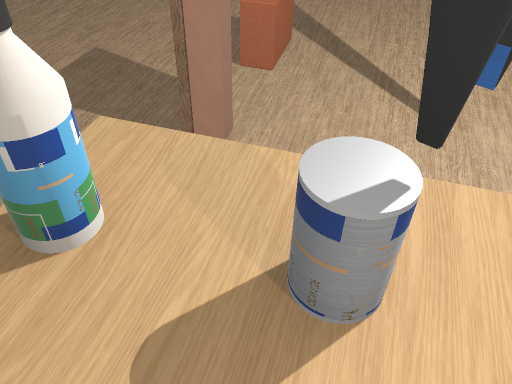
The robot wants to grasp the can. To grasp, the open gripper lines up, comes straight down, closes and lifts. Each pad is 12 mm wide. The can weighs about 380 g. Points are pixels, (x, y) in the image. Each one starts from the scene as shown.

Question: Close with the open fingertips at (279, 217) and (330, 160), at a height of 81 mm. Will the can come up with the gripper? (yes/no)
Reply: no

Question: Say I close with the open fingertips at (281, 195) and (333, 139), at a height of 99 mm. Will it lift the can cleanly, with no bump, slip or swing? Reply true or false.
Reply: false
